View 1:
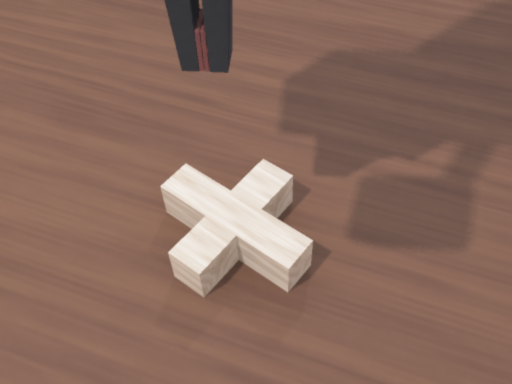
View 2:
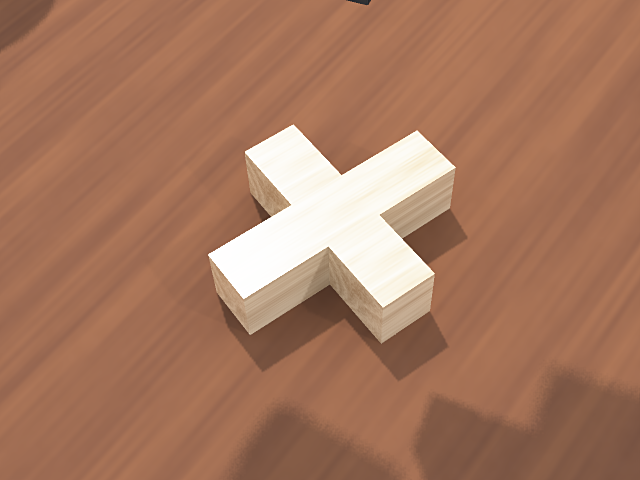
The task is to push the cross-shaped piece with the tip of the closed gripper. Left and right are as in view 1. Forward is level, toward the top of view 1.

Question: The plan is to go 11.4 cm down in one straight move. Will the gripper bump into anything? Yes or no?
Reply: Yes
